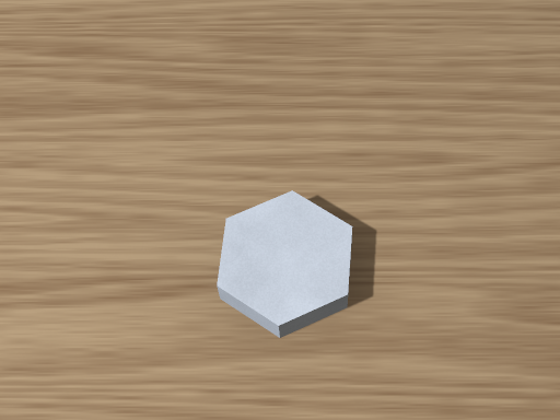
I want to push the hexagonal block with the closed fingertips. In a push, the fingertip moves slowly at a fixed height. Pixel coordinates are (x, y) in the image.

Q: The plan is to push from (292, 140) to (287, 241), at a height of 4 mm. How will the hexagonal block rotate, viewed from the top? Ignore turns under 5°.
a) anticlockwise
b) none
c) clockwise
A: b
